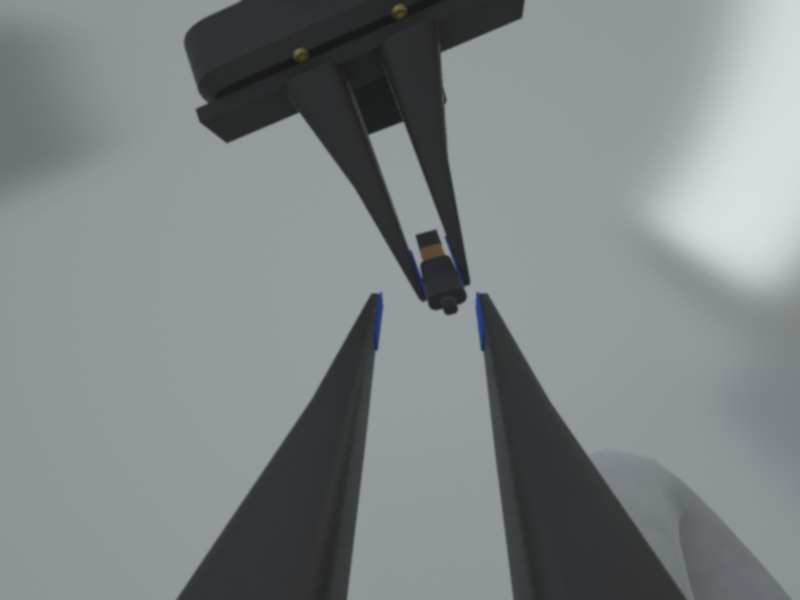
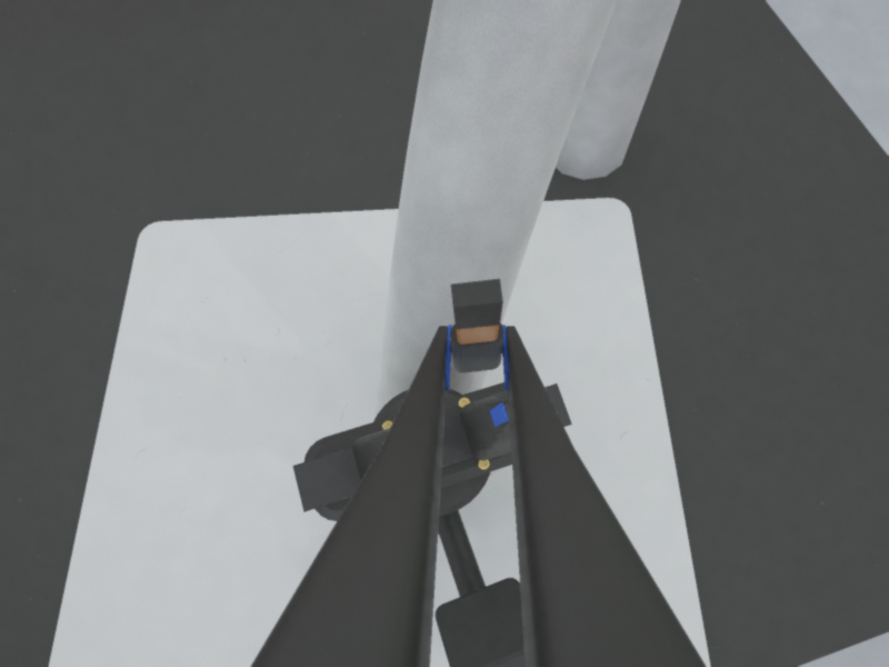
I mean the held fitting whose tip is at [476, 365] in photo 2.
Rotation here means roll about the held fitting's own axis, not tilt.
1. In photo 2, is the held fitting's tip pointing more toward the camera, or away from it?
Away
